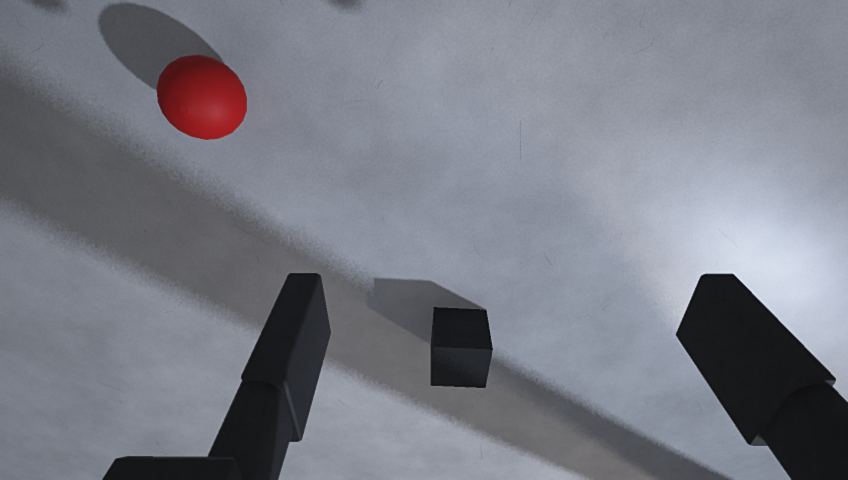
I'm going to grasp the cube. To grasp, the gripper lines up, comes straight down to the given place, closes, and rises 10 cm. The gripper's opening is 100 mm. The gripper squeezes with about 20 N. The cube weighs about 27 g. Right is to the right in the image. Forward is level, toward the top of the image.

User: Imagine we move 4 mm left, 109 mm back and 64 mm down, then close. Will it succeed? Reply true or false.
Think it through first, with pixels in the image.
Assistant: Open fingertips: [367, 377] and [552, 378]
Their height above the table: 34 mm
Way in: clear.
Between the pads: nothing. They close 3 mm short of it.
Answer: false
